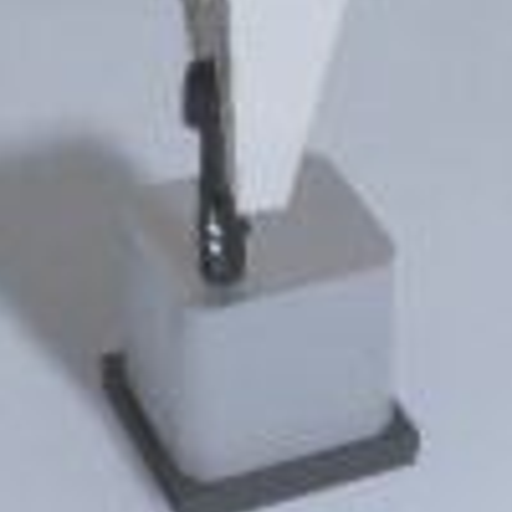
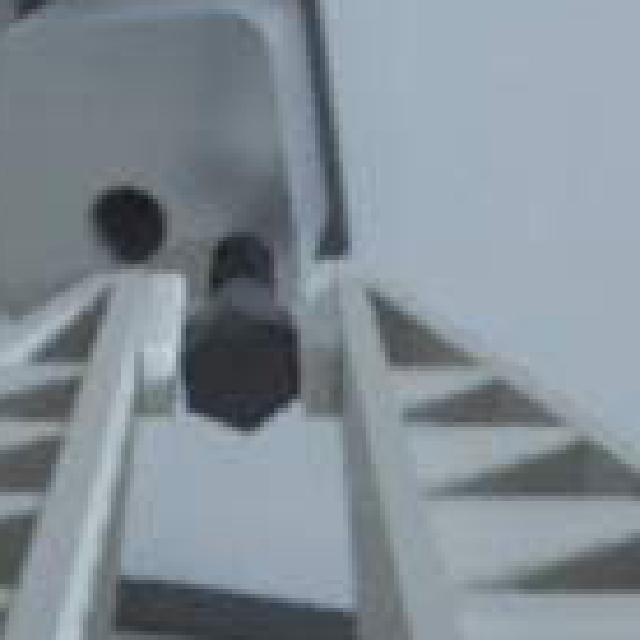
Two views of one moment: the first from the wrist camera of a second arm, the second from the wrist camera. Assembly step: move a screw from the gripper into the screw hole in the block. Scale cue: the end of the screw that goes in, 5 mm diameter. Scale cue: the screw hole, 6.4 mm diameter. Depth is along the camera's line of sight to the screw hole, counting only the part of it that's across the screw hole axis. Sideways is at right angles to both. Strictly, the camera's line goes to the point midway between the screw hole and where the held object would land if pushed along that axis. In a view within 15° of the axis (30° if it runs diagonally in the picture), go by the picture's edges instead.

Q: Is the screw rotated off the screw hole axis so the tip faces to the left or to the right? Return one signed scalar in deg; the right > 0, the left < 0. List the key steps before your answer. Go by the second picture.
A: Tip at (241, 261)
20 mm back along its center line: (240, 344)
If it were straight, that would be at (204, 342)
The difference has a component of 31.9 px to the right
At about 14.82 px/mm, that's 31.9 / 14.82 = 2.2 mm
Its rear end leans asin(2.2 / 20) = 6° that way, so its tip points to the left
=> -6
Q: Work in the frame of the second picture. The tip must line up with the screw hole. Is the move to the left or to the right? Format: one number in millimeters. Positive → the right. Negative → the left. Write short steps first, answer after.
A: Tip at (241, 261), screw hole at (126, 225)
Gap along the axis ≈ 1.3 mm
Pushed straight in, it lands at (244, 256)
Its miss has a component of 117.2 px to the right
Scale that way ≈ 12.9 px/mm
Offset = 117.2 / 12.9 = 9.1 mm
=> -9.1
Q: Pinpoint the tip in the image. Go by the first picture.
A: (221, 271)
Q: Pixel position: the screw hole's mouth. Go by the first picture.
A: (221, 228)
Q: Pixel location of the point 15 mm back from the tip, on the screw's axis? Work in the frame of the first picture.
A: (223, 161)
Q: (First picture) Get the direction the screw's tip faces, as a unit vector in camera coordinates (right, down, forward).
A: [-0.03, 0.78, 0.63]
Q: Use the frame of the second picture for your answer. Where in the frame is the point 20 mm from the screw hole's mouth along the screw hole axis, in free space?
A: (74, 301)
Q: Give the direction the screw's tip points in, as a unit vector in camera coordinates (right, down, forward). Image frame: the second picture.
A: [-0.03, -0.21, 0.98]
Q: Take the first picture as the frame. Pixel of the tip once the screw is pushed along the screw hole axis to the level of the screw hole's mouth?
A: (222, 281)
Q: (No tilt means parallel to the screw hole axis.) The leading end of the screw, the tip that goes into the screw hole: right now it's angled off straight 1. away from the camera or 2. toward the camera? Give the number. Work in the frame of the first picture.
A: 1
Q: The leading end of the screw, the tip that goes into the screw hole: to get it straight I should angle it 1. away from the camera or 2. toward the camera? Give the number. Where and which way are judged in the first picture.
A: 2
